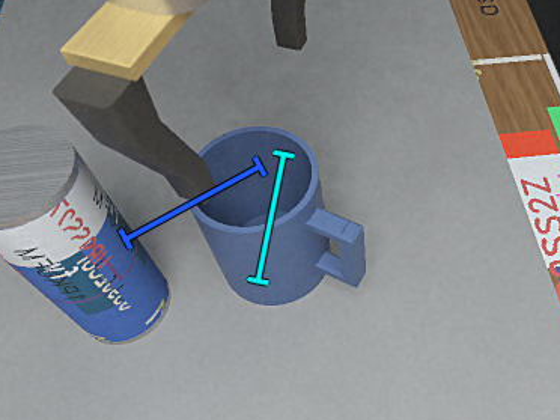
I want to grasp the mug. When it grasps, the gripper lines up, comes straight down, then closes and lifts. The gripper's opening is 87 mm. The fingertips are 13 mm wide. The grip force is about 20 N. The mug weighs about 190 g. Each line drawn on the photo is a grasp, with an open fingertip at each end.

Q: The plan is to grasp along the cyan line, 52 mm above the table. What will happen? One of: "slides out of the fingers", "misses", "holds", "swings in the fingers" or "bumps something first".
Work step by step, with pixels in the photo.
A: Open fingertips: (258, 281) and (283, 154)
Way in: clear.
The fingers overlap it by 34 mm from their tips.
Width at the pads: 69 mm
Once gripped, the pads press on it head-on.
Weight: about 190 g
Center of mass: (276, 229), 1 mm horizontally from the middle of where it's gripped
The pads can hold that.
Answer: holds
